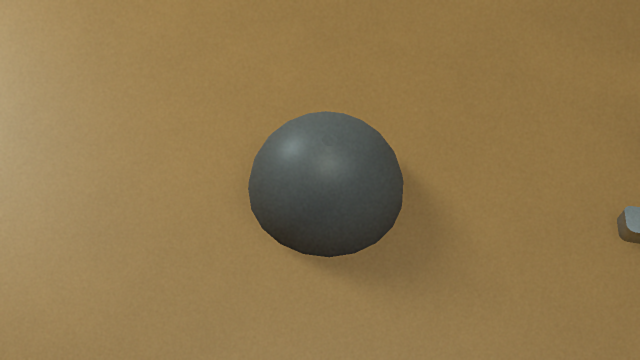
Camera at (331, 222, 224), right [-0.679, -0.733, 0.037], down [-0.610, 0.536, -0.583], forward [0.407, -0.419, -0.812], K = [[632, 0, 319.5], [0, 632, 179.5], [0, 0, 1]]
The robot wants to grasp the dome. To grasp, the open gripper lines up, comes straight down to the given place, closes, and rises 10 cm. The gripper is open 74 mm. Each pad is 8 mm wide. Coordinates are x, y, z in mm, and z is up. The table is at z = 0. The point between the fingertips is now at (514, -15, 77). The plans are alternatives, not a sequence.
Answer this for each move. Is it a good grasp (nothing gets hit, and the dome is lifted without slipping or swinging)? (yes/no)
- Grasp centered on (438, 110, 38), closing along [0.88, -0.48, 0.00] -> no
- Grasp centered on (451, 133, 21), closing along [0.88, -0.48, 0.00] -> no
